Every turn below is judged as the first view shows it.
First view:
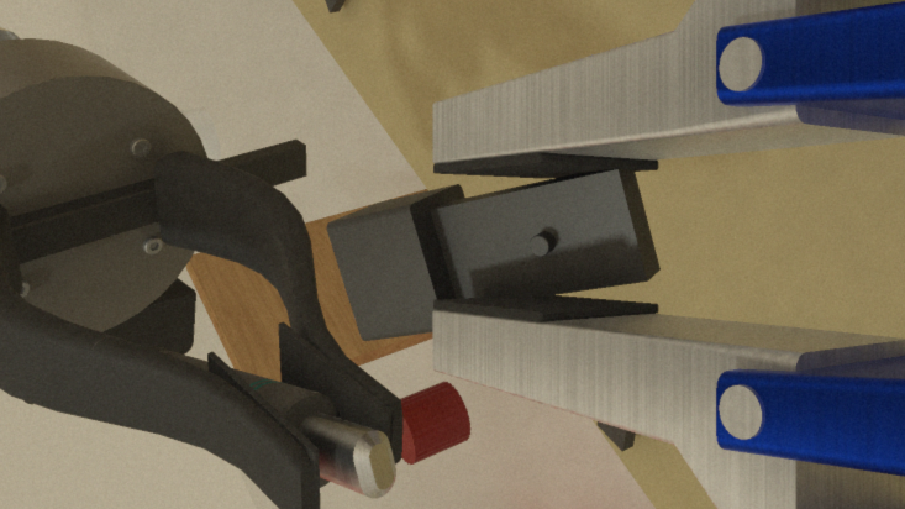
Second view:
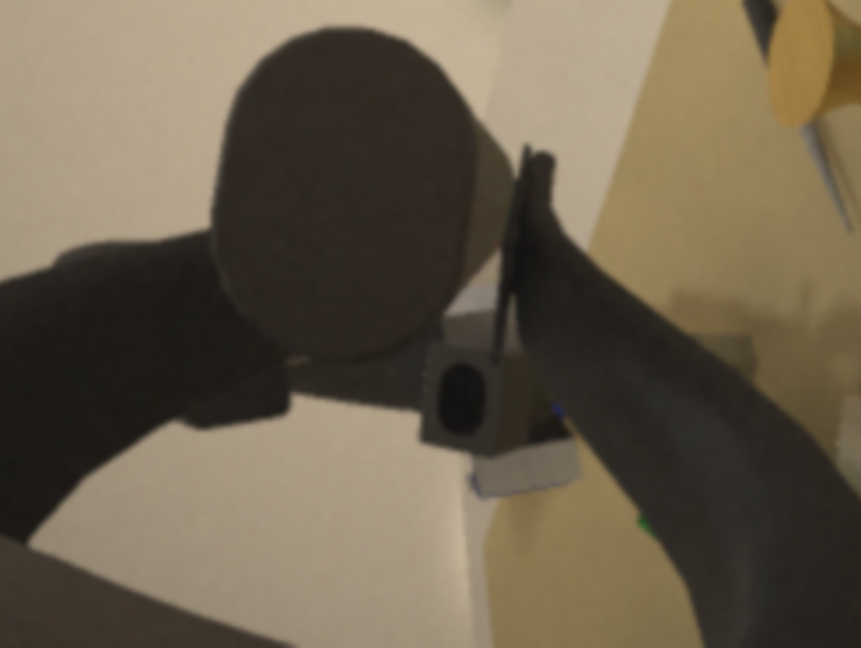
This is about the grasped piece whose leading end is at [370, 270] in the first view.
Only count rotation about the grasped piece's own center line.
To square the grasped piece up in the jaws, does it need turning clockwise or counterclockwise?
clockwise
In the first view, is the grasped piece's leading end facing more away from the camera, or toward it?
away
